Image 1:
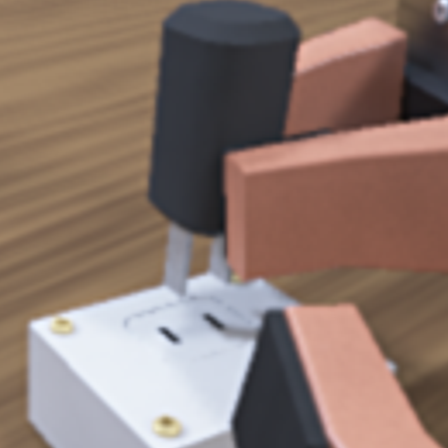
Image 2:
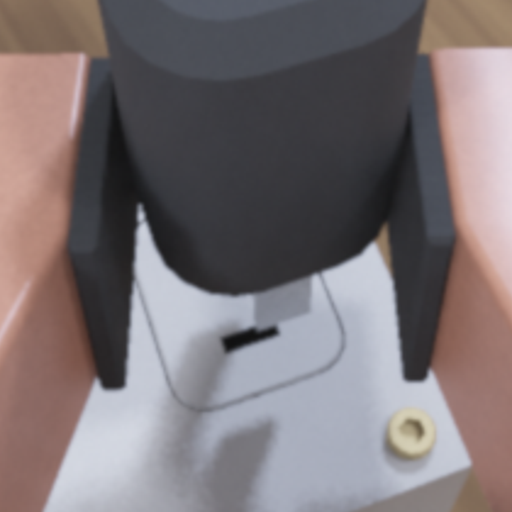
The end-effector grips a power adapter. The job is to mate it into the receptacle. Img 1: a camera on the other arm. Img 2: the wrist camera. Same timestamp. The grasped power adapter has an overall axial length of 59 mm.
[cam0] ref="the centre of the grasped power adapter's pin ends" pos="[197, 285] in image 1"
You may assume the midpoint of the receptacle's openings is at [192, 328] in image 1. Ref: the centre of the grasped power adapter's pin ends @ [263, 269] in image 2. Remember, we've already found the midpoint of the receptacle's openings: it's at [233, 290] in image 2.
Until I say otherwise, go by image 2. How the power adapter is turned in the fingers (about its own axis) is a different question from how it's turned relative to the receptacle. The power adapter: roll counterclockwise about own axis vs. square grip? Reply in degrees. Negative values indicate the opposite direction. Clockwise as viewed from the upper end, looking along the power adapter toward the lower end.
19
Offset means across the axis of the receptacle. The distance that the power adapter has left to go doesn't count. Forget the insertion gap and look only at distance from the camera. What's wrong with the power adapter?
Too close to the camera.
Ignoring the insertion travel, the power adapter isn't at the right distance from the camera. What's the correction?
Move it farther from the camera.
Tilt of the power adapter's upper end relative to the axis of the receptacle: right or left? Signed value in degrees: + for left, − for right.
0
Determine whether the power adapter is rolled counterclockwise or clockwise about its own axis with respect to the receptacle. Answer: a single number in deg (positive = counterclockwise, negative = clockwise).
0
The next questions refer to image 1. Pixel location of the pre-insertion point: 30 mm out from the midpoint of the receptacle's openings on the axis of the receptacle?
[207, 207]
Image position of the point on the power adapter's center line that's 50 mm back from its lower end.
[226, 61]
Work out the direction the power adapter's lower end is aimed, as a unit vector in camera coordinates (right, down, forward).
[-0.01, 0.83, 0.55]
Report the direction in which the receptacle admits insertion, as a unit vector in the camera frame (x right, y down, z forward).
[-0.01, 0.83, 0.55]
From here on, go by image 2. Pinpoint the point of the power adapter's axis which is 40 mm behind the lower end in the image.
[260, 71]
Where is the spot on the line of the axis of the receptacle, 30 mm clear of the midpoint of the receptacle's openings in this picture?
[225, 167]
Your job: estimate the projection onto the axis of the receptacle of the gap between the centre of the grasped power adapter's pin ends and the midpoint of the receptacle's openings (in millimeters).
9.0 mm
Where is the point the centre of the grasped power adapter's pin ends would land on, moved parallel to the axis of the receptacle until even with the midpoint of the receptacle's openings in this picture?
[263, 300]
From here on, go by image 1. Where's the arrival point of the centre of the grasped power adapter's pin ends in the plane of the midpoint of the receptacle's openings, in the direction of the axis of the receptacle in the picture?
[192, 319]
